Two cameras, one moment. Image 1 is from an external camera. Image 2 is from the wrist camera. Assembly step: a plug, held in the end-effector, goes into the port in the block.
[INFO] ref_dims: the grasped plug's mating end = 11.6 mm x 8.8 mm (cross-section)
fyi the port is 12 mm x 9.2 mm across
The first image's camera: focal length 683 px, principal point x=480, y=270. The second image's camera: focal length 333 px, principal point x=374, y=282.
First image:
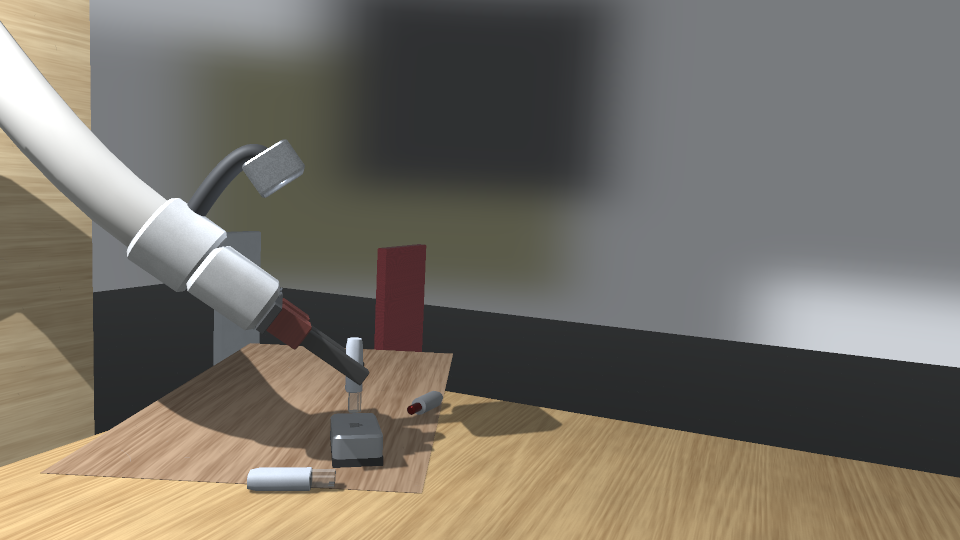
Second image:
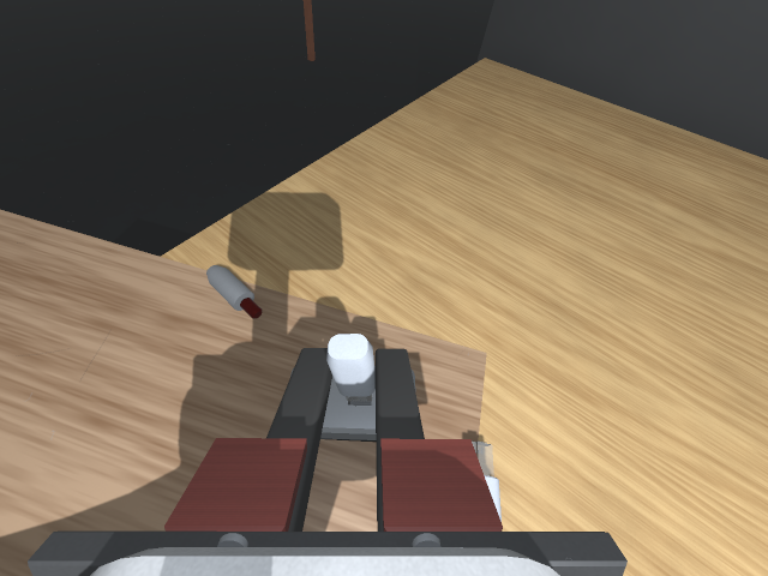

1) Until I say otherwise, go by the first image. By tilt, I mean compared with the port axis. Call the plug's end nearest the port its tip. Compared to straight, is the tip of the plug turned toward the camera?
Yes

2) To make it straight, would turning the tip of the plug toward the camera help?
No

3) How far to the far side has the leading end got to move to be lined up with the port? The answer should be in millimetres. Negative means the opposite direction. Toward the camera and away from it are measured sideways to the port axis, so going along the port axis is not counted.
0.4

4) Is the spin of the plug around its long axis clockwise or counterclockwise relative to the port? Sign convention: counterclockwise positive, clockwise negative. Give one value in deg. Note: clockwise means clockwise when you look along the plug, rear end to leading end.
2
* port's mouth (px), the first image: x=354, y=425
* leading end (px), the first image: x=353, y=411
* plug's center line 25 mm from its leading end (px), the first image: x=353, y=377
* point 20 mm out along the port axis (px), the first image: x=355, y=398
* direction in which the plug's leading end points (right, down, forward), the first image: [-0.02, 1.00, 0.00]
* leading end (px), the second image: x=359, y=394
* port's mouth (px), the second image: x=360, y=398
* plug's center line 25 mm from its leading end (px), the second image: x=355, y=375
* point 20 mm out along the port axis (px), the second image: x=358, y=385
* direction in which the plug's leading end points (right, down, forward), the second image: [0.04, 0.59, 0.81]
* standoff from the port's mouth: 10.5 mm
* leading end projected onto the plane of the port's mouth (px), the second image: x=360, y=401
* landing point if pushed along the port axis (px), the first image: x=352, y=425
